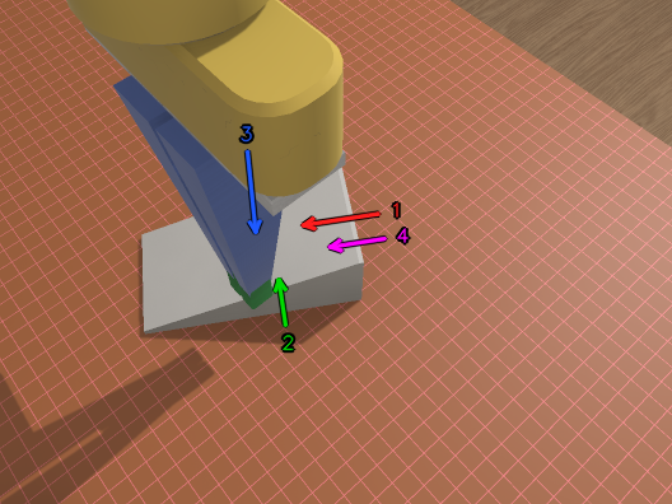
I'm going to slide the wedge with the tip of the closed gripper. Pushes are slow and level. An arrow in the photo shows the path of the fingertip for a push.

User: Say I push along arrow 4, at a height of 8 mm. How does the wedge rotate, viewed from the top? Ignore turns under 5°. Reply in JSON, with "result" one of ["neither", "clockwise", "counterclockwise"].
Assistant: {"result": "neither"}
